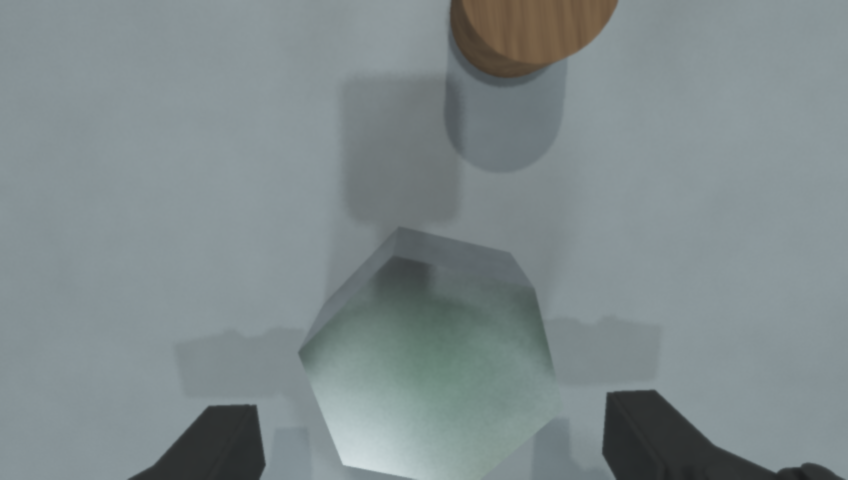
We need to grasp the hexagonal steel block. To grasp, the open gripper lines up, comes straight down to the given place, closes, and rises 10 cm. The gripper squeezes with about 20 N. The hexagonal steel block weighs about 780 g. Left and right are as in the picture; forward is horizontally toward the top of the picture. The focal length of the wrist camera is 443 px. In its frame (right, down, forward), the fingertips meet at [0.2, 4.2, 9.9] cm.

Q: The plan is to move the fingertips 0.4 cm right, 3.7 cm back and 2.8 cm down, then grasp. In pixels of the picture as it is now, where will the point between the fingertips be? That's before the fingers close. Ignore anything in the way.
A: [443, 470]

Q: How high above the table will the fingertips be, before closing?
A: 2.0 cm

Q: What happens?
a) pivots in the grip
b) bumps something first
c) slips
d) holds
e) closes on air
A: c

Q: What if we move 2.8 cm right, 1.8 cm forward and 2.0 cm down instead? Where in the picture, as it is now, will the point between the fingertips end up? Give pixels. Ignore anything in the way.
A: [540, 316]

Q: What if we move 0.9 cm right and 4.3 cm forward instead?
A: [481, 239]

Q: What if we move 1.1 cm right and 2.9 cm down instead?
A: [470, 361]

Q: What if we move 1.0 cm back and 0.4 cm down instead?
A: [431, 453]

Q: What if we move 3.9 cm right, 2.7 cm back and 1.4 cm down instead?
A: [575, 479]

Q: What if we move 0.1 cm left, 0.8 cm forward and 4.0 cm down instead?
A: [424, 319]
